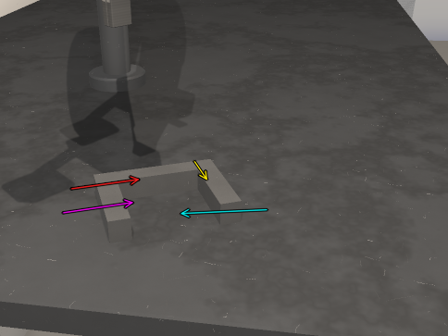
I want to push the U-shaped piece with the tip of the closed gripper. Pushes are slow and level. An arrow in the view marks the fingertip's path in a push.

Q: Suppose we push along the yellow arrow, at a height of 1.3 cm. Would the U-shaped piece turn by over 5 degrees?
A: Yes.
